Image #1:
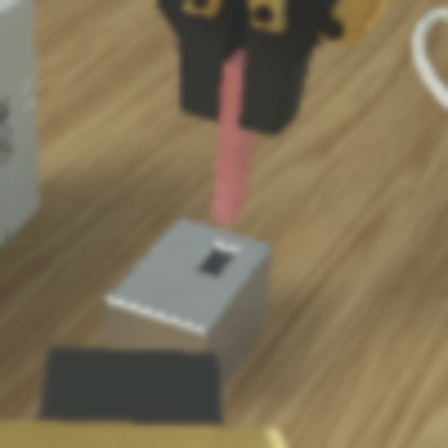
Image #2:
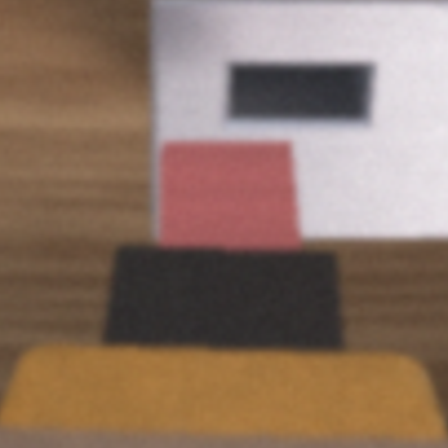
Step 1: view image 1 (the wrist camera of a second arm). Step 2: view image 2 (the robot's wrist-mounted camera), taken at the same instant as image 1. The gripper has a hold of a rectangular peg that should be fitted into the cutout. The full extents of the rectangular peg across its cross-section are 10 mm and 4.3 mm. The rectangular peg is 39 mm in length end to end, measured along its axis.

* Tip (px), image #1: [229, 212]
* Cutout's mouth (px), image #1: [216, 259]
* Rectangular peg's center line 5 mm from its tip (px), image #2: [227, 200]
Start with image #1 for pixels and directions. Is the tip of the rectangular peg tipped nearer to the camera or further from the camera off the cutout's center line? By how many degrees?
1 degree nearer
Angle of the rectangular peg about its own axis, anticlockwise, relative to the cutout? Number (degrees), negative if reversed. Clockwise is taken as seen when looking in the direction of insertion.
0
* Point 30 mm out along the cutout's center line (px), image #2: [334, 336]
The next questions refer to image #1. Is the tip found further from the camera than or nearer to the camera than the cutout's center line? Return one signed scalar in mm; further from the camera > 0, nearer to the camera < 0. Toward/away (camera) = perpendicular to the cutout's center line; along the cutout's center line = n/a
+6
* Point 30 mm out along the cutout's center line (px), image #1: [223, 147]
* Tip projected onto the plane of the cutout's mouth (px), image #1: [227, 245]
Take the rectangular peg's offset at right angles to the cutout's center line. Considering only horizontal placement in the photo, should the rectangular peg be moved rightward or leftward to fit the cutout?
It should be moved leftward.
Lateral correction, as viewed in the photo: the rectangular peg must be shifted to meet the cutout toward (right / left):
Left
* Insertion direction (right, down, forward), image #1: [-0.03, 0.81, 0.58]
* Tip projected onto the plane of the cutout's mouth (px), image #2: [221, 97]
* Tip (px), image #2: [226, 162]
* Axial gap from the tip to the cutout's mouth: 9 mm
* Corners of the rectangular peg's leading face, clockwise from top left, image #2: [161, 139], [292, 140], [289, 185], [161, 184]
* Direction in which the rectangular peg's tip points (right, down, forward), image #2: [-0.05, -0.55, 0.83]
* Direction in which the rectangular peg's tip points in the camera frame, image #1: [-0.05, 0.82, 0.57]
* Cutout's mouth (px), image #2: [298, 95]
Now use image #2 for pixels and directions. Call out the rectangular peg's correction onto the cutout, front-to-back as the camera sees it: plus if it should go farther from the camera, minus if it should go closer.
+1 mm
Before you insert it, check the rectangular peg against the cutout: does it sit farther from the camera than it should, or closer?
Closer
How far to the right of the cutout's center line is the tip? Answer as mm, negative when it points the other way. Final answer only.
-6
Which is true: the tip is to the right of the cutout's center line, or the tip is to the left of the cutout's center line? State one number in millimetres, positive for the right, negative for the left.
-6
